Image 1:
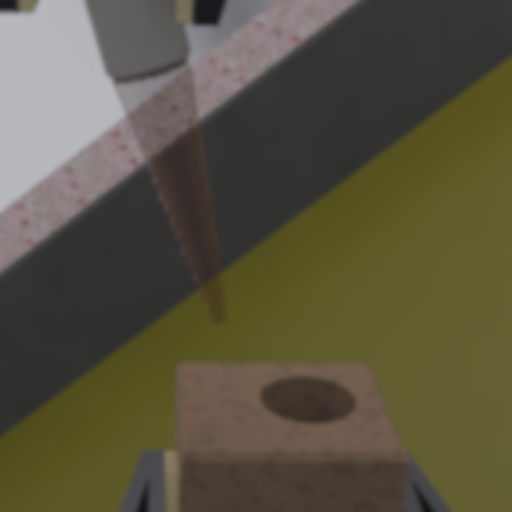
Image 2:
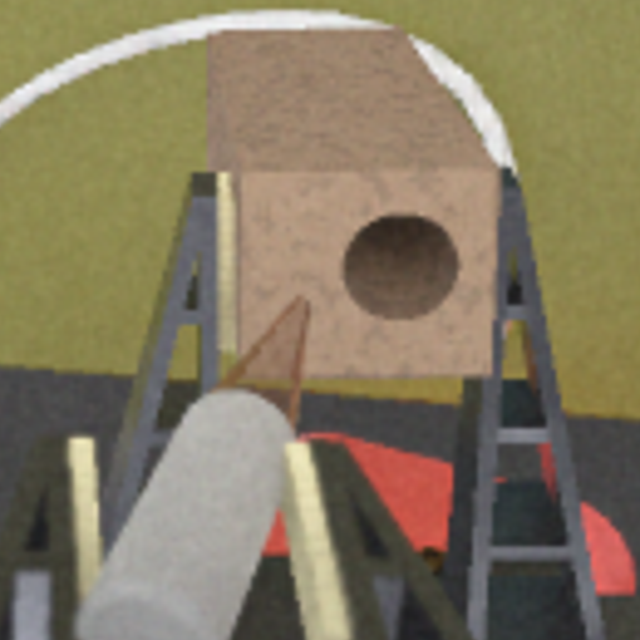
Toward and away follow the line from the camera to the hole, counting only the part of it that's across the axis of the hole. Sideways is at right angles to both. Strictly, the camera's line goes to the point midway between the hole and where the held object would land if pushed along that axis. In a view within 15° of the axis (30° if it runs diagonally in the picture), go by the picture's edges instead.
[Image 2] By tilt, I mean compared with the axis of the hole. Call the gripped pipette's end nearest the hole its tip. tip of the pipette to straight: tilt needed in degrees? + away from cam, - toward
-6°
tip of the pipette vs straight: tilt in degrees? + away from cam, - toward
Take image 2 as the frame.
+6°
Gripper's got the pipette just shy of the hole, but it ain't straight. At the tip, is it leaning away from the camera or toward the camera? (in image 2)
Away
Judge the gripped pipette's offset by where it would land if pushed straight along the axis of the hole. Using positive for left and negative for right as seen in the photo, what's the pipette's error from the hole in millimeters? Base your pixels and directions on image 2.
+11.3 mm
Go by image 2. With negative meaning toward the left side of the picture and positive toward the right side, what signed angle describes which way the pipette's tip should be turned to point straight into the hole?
-14°
